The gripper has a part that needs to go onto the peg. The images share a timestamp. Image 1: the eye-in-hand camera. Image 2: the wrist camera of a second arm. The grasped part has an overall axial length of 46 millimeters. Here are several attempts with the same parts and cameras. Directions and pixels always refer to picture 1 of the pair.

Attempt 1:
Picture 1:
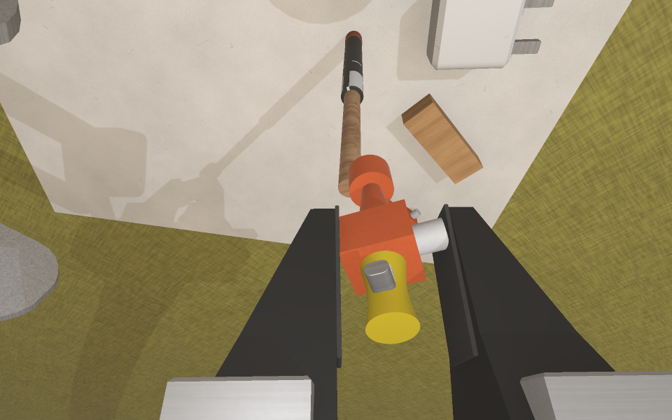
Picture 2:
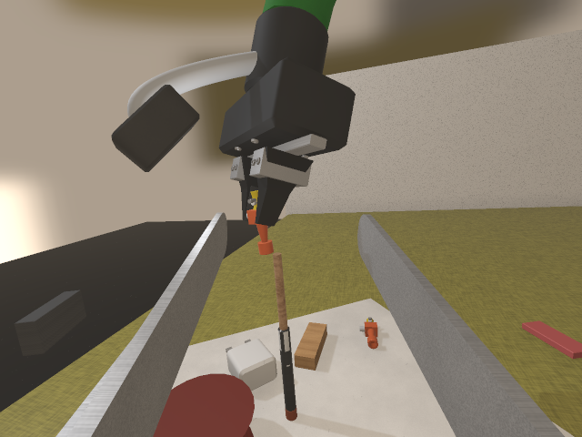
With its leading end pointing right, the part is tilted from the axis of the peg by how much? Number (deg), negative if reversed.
-3
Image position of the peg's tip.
(349, 188)

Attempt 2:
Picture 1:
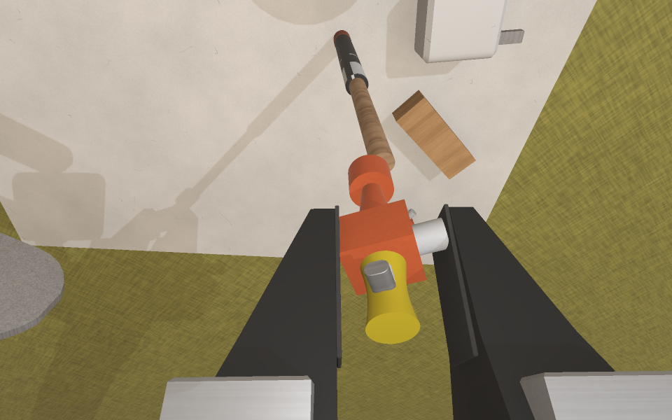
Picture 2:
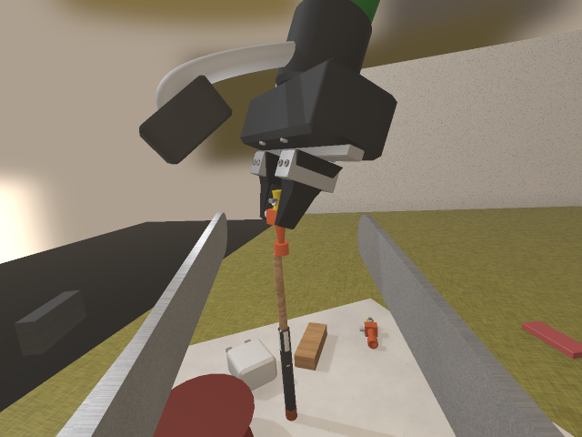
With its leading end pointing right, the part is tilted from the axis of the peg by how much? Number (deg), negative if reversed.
3
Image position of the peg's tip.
(382, 163)

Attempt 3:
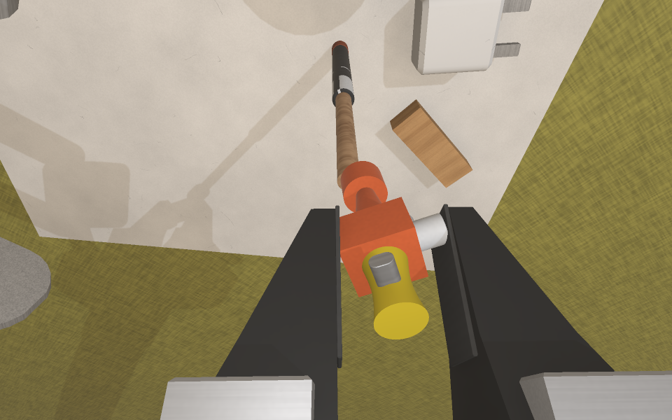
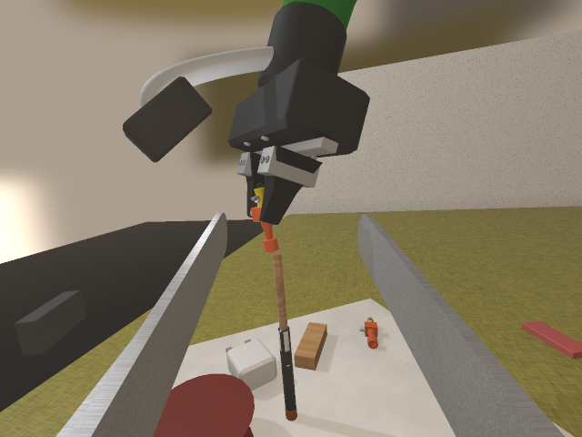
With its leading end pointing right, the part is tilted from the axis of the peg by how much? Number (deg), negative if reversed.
-4
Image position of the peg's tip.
(348, 181)
